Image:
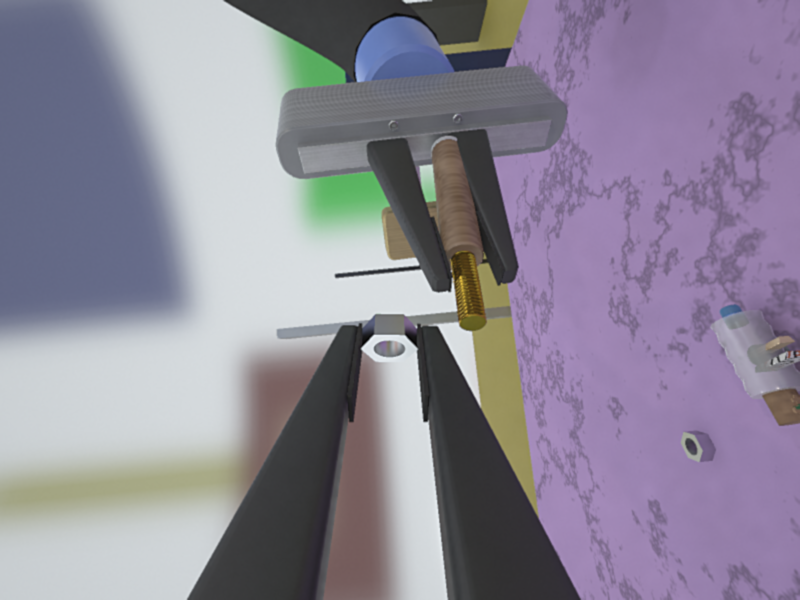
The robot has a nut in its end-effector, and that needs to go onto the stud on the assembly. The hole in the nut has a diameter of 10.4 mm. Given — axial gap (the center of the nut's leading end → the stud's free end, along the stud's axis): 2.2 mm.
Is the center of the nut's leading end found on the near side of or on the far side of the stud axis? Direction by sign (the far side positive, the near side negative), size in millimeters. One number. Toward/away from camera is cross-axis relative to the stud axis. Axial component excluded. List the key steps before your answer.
Leading end at [389, 327], stud at [472, 323]
Gap along the axis ≈ 2.2 mm
Pushed straight on, it lands at [389, 322]
Its miss has a component of 6.5 px to the near side
Scale that way ≈ 1.72 px/mm
Offset = 6.5 / 1.72 = 3.8 mm
Answer: -3.8
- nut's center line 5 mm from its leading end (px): [389, 340]
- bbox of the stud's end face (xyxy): [458, 315, 486, 331]
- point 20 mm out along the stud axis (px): [480, 376]
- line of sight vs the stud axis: 55°
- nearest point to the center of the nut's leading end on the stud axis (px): [473, 329]
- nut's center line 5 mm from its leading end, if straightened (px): [389, 340]
